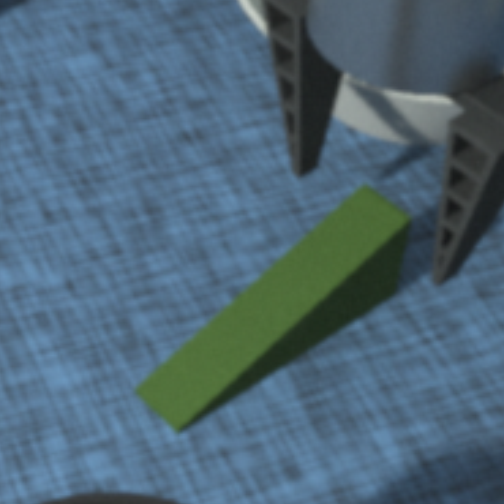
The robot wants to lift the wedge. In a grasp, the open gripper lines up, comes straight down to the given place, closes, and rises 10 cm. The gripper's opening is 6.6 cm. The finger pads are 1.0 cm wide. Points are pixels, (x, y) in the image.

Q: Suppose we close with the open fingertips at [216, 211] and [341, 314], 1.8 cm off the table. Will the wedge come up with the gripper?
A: Yes.
